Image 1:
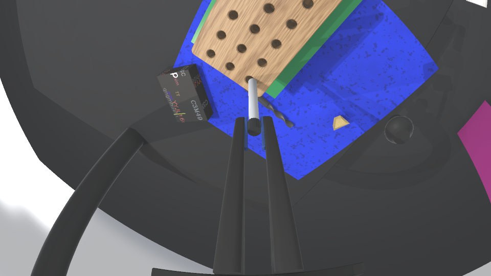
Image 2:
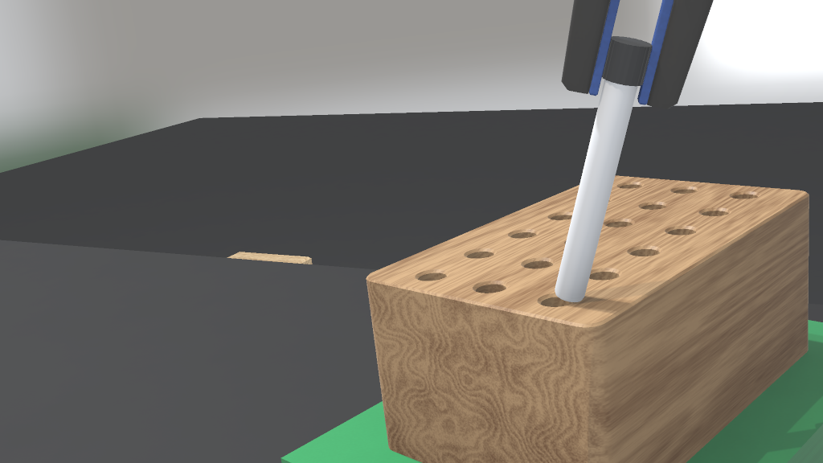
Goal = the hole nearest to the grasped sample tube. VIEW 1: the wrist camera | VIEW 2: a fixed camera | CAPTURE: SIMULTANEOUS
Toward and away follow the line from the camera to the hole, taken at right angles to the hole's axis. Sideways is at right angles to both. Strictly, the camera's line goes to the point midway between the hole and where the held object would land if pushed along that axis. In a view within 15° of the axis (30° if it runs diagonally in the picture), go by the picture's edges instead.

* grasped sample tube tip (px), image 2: x=568, y=295
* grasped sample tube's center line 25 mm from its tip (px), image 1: x=253, y=95
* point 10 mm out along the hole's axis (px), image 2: x=554, y=265
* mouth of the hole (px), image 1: x=249, y=80
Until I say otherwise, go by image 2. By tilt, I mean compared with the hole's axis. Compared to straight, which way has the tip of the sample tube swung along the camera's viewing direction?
Away from the camera
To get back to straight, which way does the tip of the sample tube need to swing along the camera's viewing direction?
Toward the camera
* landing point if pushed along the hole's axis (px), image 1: x=252, y=80
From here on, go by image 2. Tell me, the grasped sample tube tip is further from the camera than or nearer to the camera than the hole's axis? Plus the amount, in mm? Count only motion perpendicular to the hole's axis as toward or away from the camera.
0.6 mm nearer
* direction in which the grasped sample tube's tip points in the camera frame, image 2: [-0.15, 0.90, 0.40]
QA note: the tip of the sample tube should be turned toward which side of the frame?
Right
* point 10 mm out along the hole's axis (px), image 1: x=246, y=84
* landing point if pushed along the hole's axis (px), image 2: x=569, y=299
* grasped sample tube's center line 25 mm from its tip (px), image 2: x=589, y=213
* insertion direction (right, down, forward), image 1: [0.28, -0.62, 0.73]
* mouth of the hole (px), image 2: x=556, y=299
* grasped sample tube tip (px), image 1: x=252, y=81
